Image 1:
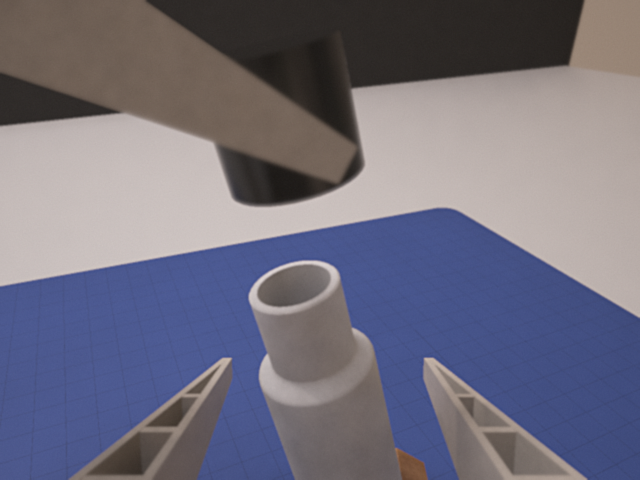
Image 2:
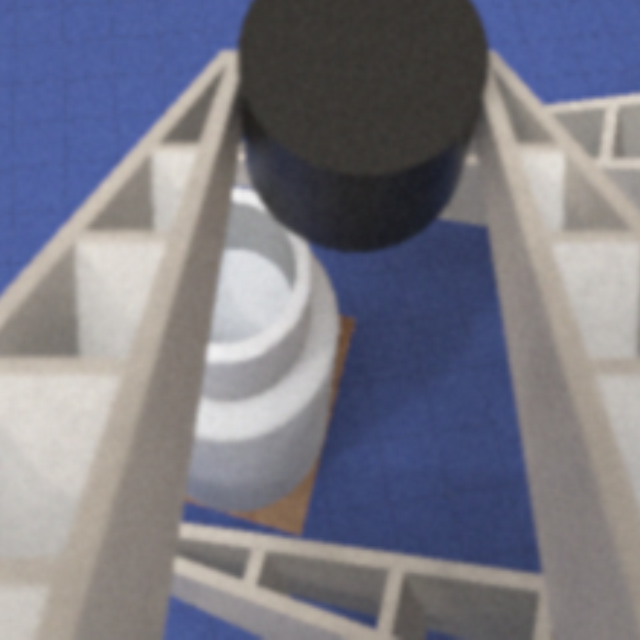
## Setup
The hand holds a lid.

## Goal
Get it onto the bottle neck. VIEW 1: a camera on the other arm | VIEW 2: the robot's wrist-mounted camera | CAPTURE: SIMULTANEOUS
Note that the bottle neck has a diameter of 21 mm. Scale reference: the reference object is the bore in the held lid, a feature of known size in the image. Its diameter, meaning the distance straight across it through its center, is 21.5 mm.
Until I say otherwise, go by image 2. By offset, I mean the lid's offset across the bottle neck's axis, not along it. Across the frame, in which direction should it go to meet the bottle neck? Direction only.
left
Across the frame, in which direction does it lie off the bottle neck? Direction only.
right
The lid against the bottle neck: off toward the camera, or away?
away
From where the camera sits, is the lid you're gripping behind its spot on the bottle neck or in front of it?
Behind
